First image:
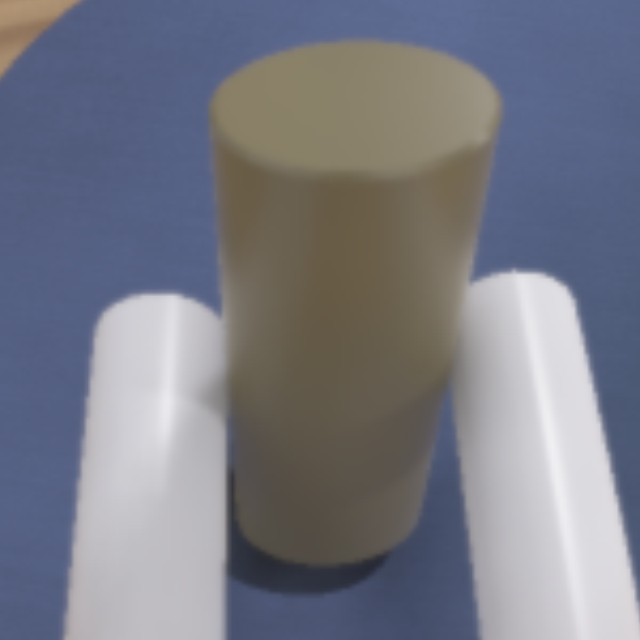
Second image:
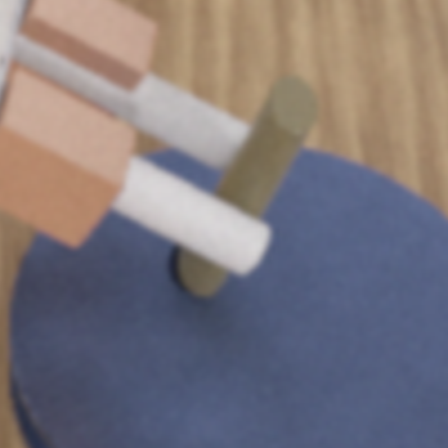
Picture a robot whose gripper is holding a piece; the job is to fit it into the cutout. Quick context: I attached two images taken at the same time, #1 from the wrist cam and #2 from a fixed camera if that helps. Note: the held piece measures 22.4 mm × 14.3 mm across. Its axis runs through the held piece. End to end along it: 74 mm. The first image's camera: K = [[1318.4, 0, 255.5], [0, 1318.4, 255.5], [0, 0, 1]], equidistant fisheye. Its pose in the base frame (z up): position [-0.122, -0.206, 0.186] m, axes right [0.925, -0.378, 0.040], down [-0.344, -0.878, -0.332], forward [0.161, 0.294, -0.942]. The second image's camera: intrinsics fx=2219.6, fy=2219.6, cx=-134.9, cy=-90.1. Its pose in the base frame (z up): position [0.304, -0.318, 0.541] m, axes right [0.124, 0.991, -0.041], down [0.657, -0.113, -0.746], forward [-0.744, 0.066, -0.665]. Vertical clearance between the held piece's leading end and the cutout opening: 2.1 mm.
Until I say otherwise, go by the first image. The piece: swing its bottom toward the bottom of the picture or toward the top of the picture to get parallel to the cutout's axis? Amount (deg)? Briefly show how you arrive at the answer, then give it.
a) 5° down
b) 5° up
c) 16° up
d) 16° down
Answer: Bottom at (328, 512)
50 mm back along its center line: (345, 280)
If it were straight, that would be at (383, 427)
The difference has a component of 153.4 px toward the top of the picture
At about 11.04 px/mm, that's 153.4 / 11.04 = 13.9 mm
Its upper end leans asin(13.9 / 50) = 16° that way, so its bottom points toward the bottom of the picture
Answer: c
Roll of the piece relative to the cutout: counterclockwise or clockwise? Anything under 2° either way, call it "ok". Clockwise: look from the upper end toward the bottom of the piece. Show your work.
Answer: Across its bottom, its midline runs from (242, 517) to (414, 506)
Matched to the cutout, that would run from (242, 504) to (414, 519)
So it's rolled about 10° counterclockwise
Answer: counterclockwise
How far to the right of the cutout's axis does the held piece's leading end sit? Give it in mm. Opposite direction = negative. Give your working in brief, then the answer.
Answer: Bottom at (328, 512), cutout at (292, 524)
Gap along the axis ≈ 2.1 mm
Pushed straight in, it lands at (327, 514)
Its miss has a component of 34.6 px right
Scale that way ≈ 8.09 px/mm
Offset = 34.6 / 8.09 = 4.3 mm
Answer: +4.3
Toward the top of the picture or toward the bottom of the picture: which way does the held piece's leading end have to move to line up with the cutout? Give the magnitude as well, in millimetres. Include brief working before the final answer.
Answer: Bottom at (328, 512), cutout at (292, 524)
Gap along the axis ≈ 2.1 mm
Pushed straight in, it lands at (327, 514)
Its miss has a component of 10.1 px toward the top of the picture
Scale that way ≈ 7.98 px/mm
Offset = 10.1 / 7.98 = 1.3 mm
Answer: 1.3 mm down
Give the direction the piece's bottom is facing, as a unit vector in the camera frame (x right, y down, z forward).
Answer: [0.02, 0.58, 0.81]
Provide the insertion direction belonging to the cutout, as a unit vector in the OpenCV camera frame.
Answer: [-0.04, 0.33, 0.94]
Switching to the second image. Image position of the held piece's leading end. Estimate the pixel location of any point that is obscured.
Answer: (201, 267)
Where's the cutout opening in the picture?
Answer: (199, 259)
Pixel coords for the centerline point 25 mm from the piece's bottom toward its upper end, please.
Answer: (231, 214)
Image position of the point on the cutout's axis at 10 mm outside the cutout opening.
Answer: (201, 237)
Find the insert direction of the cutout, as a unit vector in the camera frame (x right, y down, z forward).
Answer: [0.04, 0.75, 0.67]
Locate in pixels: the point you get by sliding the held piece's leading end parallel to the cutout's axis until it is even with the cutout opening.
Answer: (201, 271)
